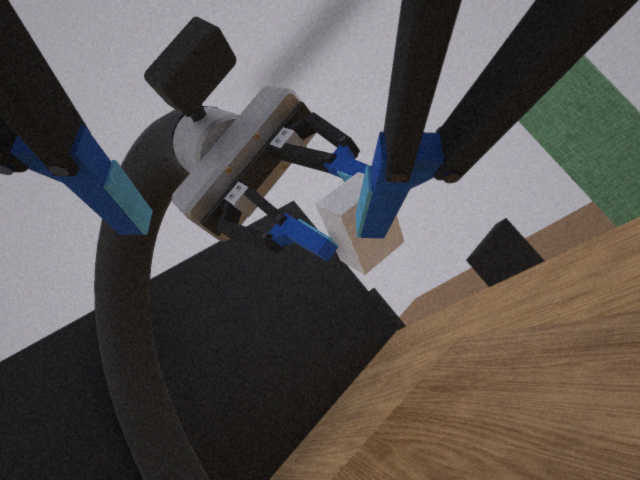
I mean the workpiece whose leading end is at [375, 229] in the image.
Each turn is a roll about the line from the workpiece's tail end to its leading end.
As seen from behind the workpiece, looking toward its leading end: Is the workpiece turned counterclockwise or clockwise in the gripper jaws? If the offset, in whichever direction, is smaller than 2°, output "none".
Counterclockwise
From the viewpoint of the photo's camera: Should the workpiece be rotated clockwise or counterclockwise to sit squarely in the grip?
Counterclockwise
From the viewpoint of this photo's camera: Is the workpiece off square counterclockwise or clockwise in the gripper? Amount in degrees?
Clockwise, 18°
